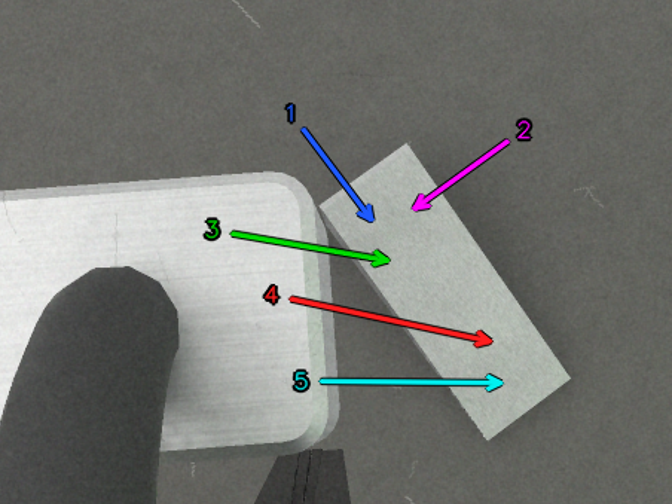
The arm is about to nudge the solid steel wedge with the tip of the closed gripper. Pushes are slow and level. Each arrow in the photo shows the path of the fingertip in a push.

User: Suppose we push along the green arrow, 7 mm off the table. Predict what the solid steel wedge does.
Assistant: It slides, and turns clockwise by about 15° (seen from above).
